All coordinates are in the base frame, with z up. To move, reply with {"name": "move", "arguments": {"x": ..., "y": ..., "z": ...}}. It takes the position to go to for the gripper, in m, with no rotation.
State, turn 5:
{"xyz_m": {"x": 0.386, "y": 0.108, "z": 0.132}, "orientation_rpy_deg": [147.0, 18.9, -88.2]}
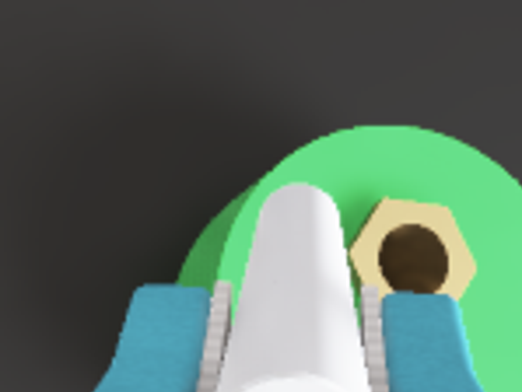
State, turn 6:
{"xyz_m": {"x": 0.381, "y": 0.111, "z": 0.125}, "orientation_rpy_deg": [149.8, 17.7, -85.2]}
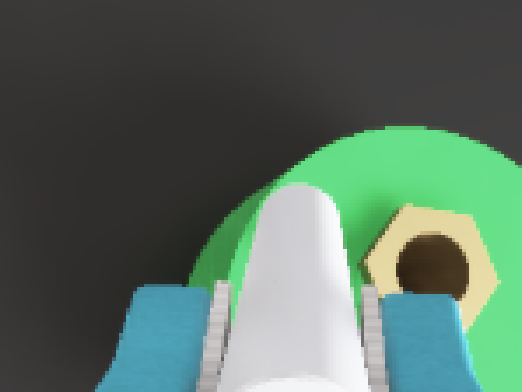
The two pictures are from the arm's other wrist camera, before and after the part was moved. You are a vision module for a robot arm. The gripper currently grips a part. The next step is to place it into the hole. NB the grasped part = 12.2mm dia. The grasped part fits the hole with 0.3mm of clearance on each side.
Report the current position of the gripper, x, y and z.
{"x": 0.381, "y": 0.111, "z": 0.125}
